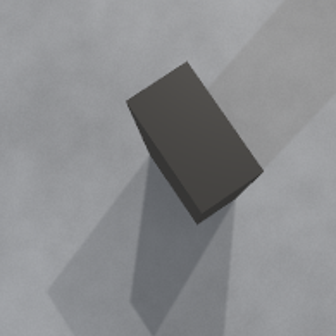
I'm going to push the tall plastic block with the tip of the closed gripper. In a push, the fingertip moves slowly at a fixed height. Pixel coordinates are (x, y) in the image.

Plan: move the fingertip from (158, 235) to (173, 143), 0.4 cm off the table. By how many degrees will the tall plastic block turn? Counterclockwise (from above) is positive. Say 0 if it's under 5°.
-31
